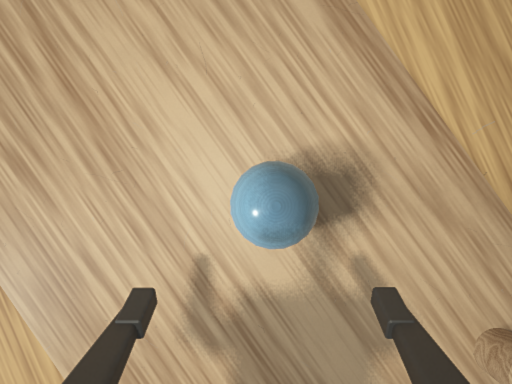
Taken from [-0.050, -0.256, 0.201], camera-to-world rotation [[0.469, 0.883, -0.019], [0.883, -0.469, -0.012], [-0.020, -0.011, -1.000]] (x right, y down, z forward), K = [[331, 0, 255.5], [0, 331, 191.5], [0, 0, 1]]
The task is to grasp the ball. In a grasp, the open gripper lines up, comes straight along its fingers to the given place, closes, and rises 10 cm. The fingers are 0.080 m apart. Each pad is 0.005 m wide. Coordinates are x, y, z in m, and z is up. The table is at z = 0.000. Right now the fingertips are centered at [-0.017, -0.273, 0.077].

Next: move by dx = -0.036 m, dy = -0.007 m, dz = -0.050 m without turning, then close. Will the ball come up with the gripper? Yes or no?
No

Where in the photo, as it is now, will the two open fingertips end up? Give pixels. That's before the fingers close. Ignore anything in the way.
[143, 212] and [294, 211]

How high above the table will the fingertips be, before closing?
0.027 m

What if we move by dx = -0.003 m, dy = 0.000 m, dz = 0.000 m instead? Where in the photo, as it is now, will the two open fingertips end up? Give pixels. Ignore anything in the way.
[153, 288] and [367, 287]

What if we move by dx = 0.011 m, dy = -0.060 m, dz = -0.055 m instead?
[100, 333] and [247, 333]

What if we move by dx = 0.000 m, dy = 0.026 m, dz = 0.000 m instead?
[218, 263] and [433, 262]
